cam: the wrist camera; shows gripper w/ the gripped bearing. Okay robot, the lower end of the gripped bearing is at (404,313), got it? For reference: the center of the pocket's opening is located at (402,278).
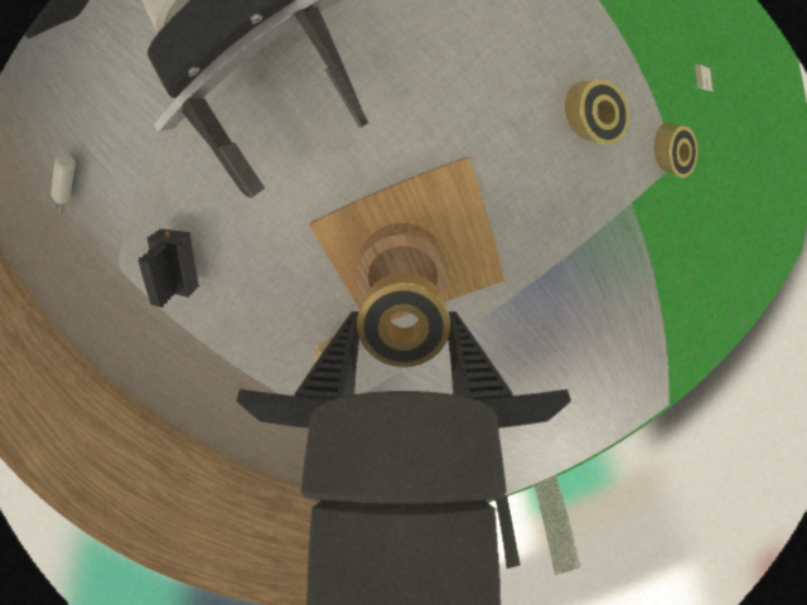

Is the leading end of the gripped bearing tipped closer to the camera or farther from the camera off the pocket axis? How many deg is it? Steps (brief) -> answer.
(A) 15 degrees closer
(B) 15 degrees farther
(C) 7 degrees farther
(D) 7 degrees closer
If it were straight, the gripped bearing would be seen about 38° from end-on
It's seen about 23° from end-on
Its back end leans 38 - 23 = 15° closer to the camera, so its leading end points farther from the camera
So: B

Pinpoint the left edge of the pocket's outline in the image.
(368,279)

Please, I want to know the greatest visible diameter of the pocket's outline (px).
70

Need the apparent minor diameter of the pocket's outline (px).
60

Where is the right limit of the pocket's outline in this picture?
(437,276)

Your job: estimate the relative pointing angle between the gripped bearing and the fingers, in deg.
27

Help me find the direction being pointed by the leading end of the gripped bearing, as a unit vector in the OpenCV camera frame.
[0.02, -0.32, 0.95]

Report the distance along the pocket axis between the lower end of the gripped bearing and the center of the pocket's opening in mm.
33.6 mm

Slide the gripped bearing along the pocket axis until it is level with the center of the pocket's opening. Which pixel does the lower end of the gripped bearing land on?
(402,278)

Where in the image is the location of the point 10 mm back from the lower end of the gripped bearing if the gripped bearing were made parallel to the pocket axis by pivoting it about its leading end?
(404,326)
